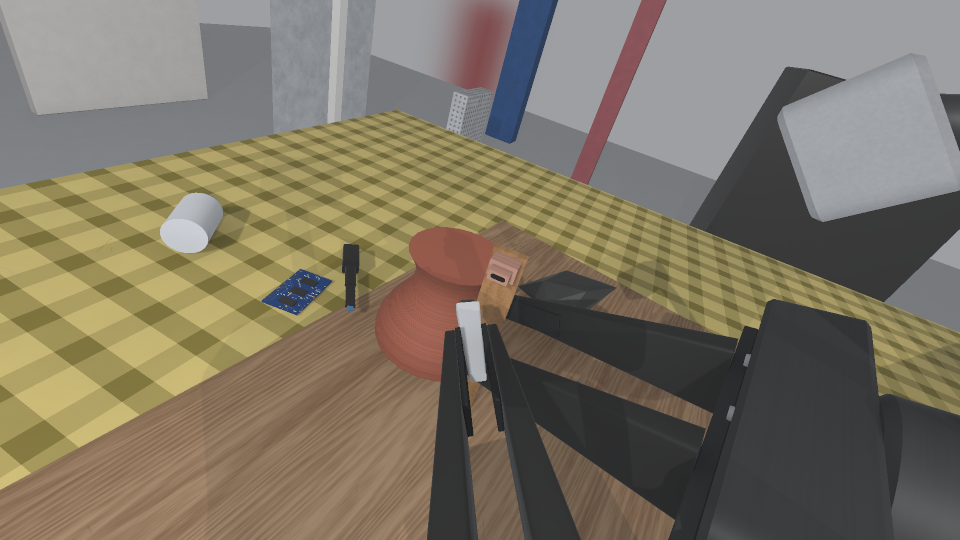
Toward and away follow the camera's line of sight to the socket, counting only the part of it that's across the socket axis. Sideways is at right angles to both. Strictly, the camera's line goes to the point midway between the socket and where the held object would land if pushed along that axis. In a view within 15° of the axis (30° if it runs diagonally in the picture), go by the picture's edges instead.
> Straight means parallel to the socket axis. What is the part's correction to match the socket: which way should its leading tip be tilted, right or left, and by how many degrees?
Right, 23 degrees

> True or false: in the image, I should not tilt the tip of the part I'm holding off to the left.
True

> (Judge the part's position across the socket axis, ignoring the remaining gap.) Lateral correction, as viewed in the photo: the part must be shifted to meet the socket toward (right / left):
Right

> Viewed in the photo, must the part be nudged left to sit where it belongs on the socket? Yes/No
No

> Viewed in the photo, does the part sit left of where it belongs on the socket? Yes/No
Yes

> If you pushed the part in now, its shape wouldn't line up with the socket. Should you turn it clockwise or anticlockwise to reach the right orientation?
Turn it clockwise.
